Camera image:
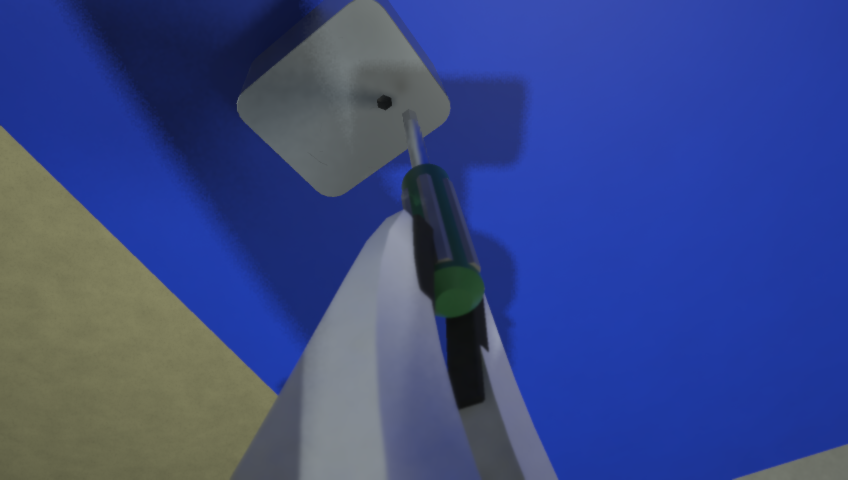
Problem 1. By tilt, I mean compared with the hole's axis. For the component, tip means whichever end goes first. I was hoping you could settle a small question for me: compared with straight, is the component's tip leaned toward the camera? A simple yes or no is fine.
No

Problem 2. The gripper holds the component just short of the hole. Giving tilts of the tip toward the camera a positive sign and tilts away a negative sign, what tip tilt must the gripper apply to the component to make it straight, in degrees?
+3°

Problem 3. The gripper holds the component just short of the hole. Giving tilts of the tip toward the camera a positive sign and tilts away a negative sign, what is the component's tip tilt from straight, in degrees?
-3°

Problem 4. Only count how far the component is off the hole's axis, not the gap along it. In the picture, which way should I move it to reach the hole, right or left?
left

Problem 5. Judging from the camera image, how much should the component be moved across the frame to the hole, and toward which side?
8 mm toward the left

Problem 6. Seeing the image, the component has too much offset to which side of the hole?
The right
